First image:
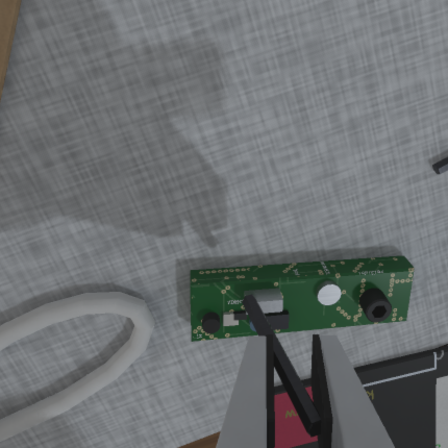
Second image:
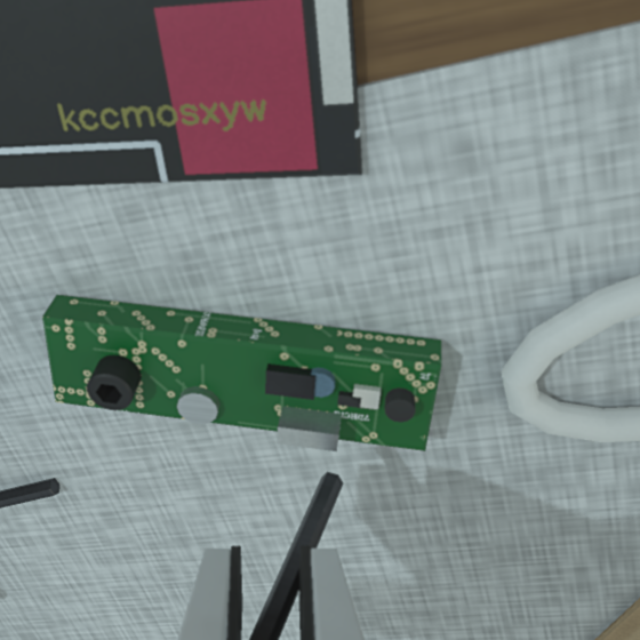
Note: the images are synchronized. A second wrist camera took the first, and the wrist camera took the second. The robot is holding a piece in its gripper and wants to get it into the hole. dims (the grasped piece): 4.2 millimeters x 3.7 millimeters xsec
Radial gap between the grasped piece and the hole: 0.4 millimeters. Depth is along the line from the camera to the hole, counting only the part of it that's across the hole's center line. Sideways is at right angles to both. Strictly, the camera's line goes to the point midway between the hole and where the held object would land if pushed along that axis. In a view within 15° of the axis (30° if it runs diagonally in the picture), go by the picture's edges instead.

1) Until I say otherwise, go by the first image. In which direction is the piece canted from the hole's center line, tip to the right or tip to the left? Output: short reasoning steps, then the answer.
Tip at (248, 299)
30 mm back along its center line: (291, 382)
If it were straight, that would be at (264, 389)
The difference has a component of 26.9 px to the right
At about 4.58 px/mm, that's 26.9 / 4.58 = 5.9 mm
Its tail end leans asin(5.9 / 30) = 11° that way, so its tip points to the left
Answer: left
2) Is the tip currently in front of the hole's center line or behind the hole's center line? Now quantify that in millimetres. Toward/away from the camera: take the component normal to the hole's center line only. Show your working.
The first image: tip at (248, 299), hole at (379, 311)
The second image: tip at (332, 479), hole at (108, 394)
Let g be the gap along the axis, d the offset away from the first image's camera, and s the offset to the right in the first image
s ≈ -34.9 mm
In the first image it looks -19.8 mm out along the axis: 0.71 g + 0.7 d + 0.12 s = -19.8
In the second image it looks -2.5 mm out along the axis: 0.71 g - 0.49 d + 0.5 s = -2.5
Solving: g = 3.3 mm, d = -25.7 mm
Answer: in front, 25.7 mm
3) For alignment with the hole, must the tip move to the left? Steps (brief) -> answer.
Tip at (248, 299), hole at (379, 311)
Gap along the axis ≈ 3.1 mm
Pushed straight in, it lands at (247, 293)
Its miss has a component of 115.2 px to the left
Scale that way ≈ 3.3 px/mm
Offset = 115.2 / 3.3 = 34.9 mm
Answer: no
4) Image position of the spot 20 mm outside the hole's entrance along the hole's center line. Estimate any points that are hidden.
(409, 361)
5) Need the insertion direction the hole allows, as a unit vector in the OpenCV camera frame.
[-0.17, -0.29, 0.94]
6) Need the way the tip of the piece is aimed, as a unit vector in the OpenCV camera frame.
[-0.37, -0.27, 0.89]
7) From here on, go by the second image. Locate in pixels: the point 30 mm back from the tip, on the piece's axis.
(274, 615)
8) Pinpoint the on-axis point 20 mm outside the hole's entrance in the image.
(70, 474)
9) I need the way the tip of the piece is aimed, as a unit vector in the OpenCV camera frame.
[0.36, -0.53, 0.77]
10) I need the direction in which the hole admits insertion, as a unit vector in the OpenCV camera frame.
[0.15, -0.56, 0.81]
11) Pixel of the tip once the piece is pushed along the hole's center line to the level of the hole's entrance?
(334, 467)
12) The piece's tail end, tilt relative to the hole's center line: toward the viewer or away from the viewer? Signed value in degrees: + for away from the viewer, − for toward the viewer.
3
